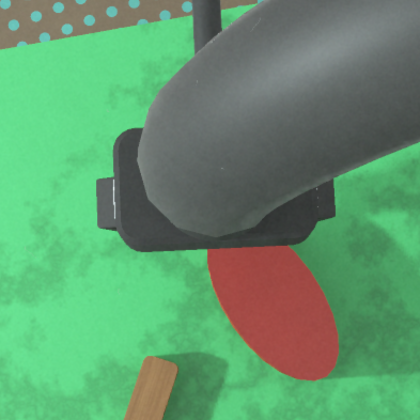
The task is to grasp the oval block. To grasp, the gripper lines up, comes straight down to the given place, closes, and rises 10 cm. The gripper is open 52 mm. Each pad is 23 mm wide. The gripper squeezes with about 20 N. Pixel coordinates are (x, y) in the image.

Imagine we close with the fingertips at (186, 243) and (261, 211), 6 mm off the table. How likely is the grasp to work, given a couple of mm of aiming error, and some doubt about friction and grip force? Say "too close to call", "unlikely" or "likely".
too close to call
